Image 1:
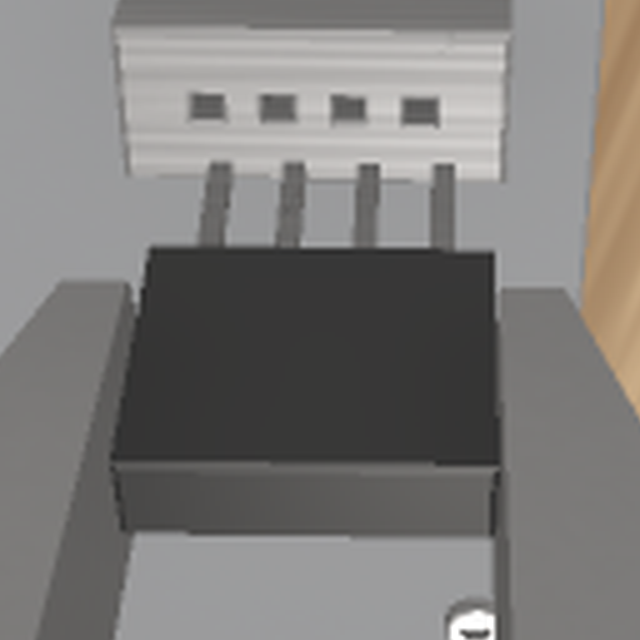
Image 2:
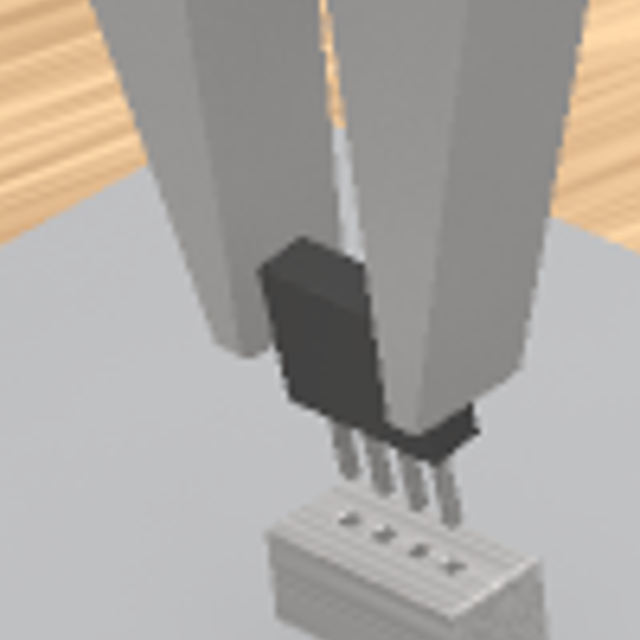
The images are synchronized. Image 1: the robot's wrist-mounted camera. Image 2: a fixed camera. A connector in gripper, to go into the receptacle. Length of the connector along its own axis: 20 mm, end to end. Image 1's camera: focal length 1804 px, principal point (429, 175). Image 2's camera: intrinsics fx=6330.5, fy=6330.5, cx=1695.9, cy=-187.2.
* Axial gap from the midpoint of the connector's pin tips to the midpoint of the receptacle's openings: 4.5 mm
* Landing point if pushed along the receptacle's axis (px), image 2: (408, 549)
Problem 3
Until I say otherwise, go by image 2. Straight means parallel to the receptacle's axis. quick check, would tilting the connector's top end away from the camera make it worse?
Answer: no
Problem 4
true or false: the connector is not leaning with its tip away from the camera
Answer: false
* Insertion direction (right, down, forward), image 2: [0.00, 0.88, 0.47]
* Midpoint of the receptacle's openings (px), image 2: (401, 541)
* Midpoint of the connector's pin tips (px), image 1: (332, 170)
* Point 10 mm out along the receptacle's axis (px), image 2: (388, 427)
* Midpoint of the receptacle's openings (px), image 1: (313, 111)
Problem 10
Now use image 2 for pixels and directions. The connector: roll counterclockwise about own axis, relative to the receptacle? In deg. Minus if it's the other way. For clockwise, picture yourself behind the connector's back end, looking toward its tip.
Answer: 0
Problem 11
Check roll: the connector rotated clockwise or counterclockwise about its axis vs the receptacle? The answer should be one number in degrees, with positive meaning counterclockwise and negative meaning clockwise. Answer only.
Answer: 0
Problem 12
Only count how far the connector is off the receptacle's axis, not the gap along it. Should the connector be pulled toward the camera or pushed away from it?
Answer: pushed
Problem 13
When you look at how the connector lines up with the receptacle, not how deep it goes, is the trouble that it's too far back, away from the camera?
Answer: No
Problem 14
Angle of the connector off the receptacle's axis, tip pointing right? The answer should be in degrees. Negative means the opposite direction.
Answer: 5
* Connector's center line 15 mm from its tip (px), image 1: (313, 408)
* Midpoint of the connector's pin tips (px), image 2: (402, 498)
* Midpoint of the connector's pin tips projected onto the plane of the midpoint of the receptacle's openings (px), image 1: (337, 119)
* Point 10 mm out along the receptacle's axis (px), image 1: (299, 231)
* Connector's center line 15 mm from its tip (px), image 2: (365, 337)
